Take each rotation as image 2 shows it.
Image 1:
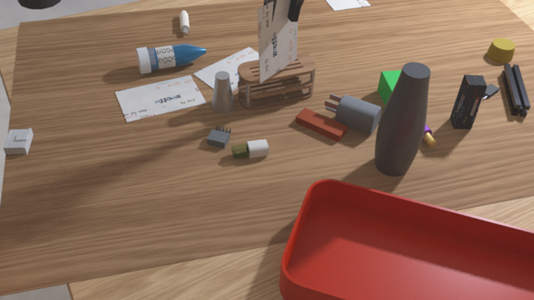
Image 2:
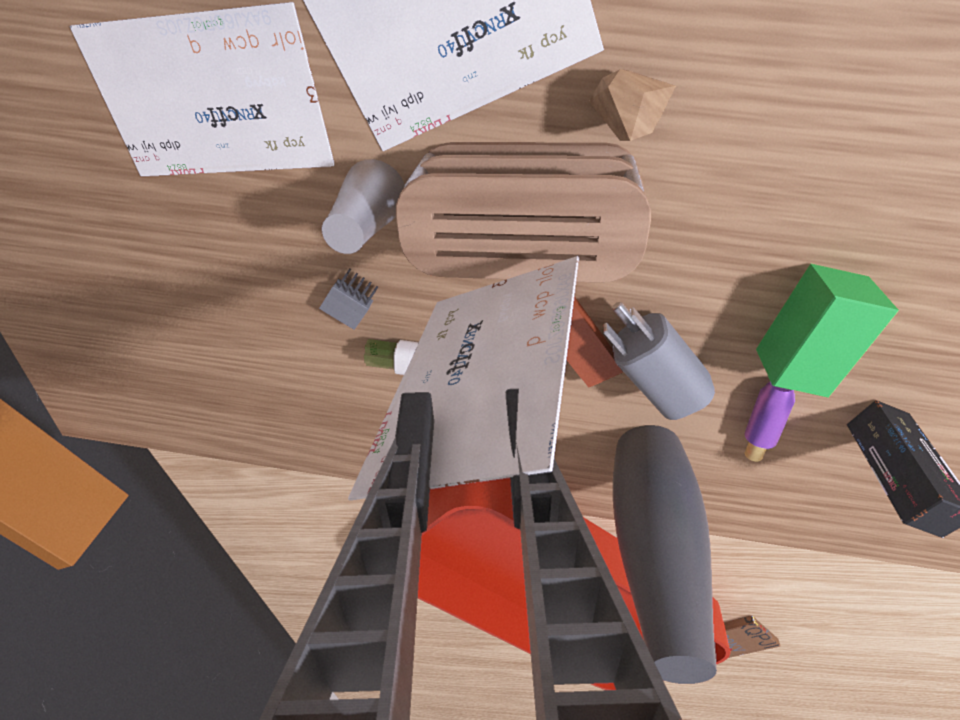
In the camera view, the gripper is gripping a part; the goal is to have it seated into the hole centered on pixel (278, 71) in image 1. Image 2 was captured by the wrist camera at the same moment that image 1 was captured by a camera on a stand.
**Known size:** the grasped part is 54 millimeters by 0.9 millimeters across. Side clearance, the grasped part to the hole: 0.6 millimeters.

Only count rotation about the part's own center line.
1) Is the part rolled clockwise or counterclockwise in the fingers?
counterclockwise
